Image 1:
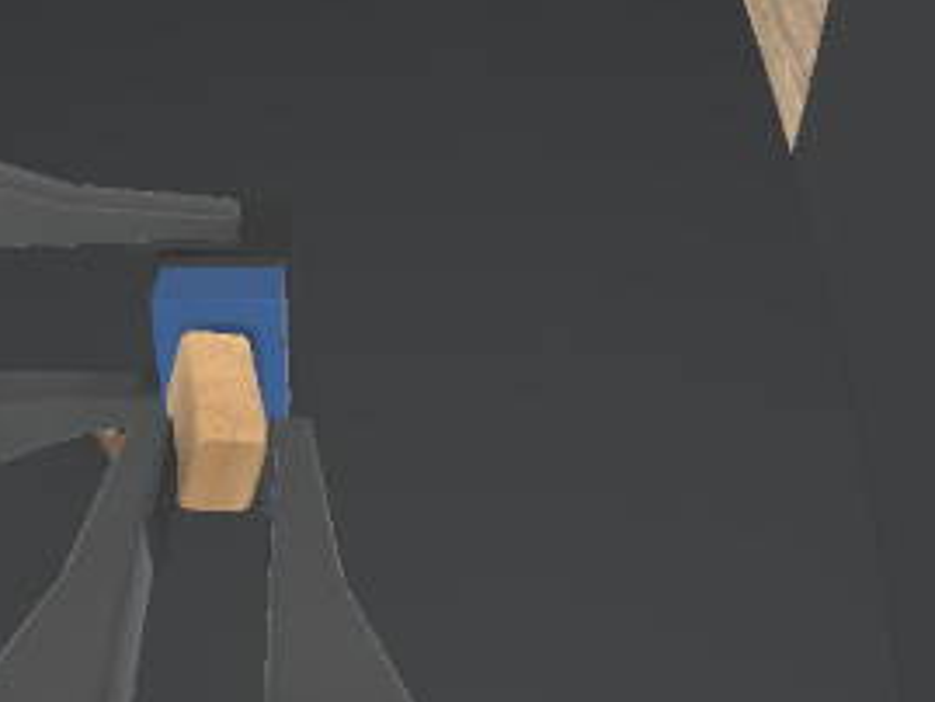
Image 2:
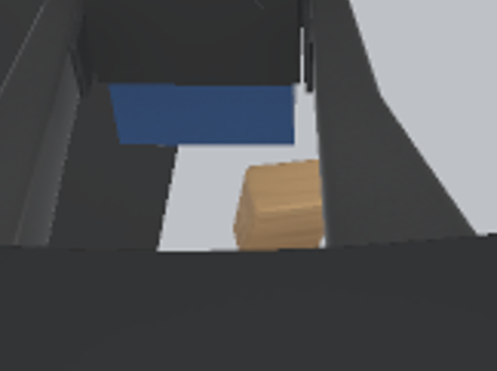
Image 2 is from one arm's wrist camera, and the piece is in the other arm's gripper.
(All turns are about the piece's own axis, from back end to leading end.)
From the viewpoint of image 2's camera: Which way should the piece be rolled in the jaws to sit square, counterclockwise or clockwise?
clockwise
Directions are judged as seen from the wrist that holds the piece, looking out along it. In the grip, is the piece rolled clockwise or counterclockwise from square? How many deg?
clockwise, 17 degrees
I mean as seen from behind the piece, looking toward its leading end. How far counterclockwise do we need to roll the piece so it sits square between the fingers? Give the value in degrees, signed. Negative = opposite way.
17
